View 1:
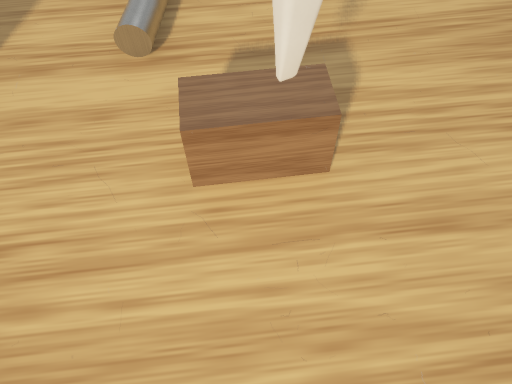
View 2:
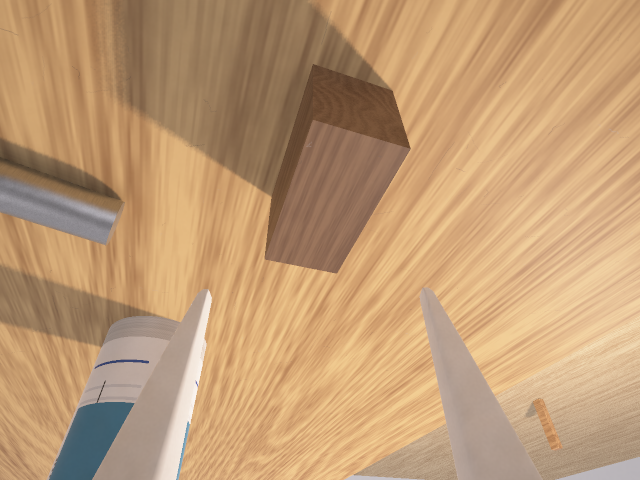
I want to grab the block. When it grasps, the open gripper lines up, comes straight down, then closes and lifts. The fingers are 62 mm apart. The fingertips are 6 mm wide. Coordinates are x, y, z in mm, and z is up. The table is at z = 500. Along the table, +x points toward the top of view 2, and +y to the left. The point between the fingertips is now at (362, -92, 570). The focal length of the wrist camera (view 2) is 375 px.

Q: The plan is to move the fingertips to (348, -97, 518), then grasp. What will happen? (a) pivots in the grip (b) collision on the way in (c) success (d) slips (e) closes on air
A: c
